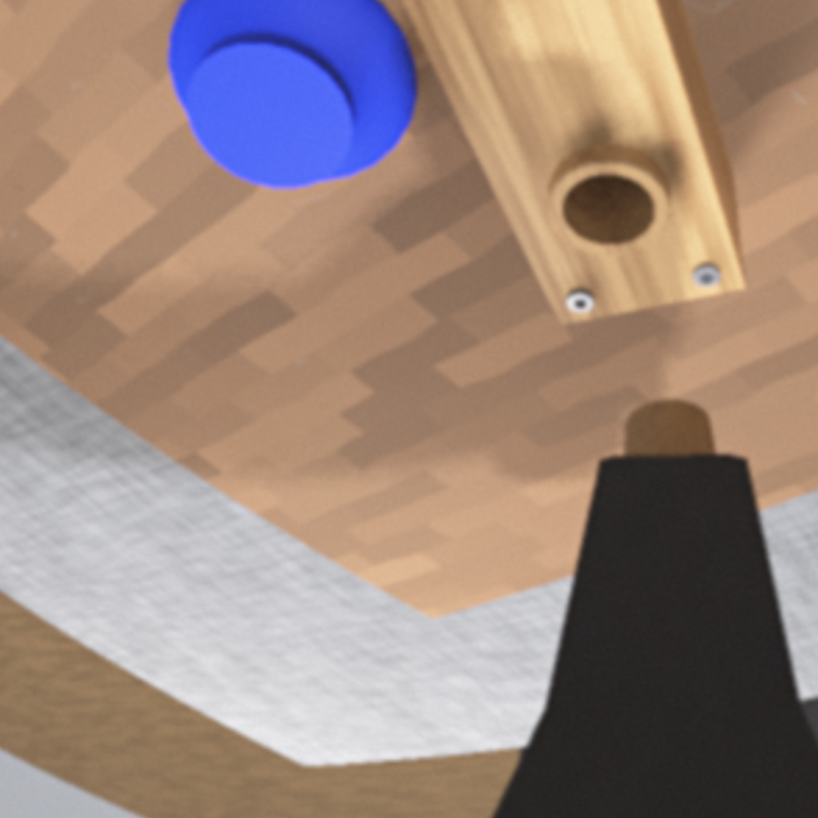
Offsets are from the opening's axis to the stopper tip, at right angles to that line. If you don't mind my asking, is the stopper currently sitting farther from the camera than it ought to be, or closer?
farther
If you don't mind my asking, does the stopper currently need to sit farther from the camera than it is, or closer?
closer
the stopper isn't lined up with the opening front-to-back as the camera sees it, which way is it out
back, away from the camera
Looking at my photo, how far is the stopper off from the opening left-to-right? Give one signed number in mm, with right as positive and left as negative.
+9 mm
